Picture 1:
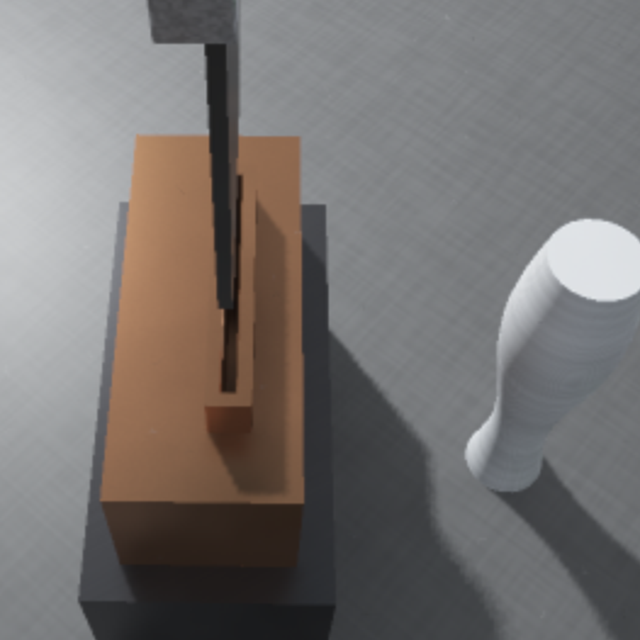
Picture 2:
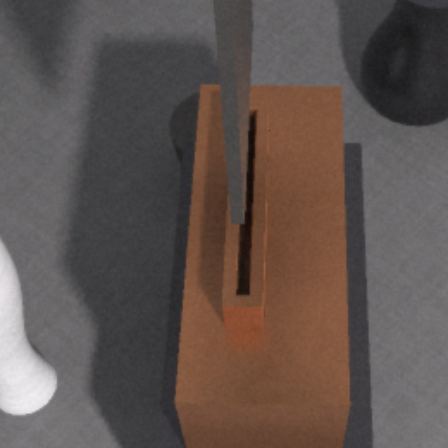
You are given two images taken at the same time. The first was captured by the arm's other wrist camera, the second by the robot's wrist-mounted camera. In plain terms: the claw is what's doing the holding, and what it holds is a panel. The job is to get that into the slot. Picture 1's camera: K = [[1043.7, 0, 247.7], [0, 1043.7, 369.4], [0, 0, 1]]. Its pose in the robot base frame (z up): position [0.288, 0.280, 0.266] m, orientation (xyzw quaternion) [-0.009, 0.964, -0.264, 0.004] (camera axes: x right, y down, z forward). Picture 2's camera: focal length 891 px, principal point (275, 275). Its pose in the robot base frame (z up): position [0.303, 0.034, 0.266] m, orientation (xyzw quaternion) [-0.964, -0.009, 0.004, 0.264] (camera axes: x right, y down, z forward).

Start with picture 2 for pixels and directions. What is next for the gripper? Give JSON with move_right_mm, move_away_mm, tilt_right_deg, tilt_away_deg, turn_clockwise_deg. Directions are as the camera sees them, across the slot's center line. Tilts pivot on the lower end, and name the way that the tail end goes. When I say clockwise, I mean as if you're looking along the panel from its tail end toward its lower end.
{"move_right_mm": 0.0, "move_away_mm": 0.0, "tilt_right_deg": 0, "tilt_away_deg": 0, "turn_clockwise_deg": 0}

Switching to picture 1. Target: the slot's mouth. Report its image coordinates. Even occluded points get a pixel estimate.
(232, 276)

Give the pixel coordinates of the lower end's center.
(229, 186)

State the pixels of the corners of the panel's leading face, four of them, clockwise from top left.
(226, 78), (240, 79), (233, 310), (217, 310)

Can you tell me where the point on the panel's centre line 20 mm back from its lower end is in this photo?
(227, 104)

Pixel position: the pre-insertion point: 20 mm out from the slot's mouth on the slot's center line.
(230, 212)

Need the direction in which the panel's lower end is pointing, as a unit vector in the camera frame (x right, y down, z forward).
[0.00, 0.51, 0.86]

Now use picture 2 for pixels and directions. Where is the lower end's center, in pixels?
(242, 118)

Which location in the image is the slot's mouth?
(246, 195)

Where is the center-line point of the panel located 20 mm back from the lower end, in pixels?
(239, 48)

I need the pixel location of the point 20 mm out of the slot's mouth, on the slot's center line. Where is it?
(244, 141)

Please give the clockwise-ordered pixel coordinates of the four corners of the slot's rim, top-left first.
(244, 108), (256, 108), (249, 294), (236, 294)

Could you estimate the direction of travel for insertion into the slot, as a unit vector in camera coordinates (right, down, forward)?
[0.00, 0.51, 0.86]

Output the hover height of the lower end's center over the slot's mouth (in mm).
27.3

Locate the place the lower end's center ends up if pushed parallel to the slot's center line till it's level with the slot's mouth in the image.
(246, 195)

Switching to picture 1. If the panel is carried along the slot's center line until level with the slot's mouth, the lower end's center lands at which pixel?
(232, 276)
